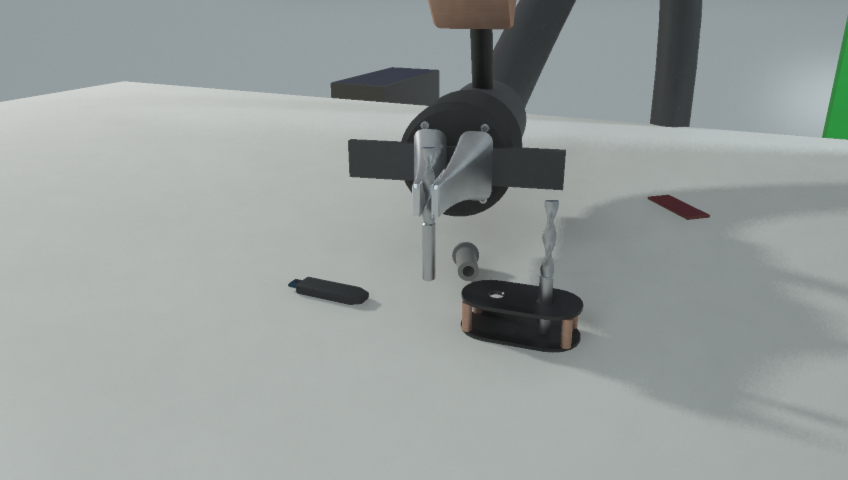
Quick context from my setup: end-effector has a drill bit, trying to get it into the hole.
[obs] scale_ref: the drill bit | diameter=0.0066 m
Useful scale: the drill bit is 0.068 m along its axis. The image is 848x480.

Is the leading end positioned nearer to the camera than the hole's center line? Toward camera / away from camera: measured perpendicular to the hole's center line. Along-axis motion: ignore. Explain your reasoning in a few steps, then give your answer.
Leading end at (428, 279), hole at (496, 294)
Gap along the axis ≈ 3.4 mm
Pushed straight in, it lands at (428, 285)
Its miss has a component of 7.5 px further from the camera
Scale that way ≈ 0.86 px/mm
Offset = 7.5 / 0.86 = 8.7 mm
So: no
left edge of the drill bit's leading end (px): (423, 279)
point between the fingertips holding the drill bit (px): (425, 201)
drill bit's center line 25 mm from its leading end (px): (428, 232)
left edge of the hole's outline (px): (489, 294)
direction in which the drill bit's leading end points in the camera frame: [0.00, 0.93, 0.36]
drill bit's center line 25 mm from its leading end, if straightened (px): (428, 232)
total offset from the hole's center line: 34.8 mm
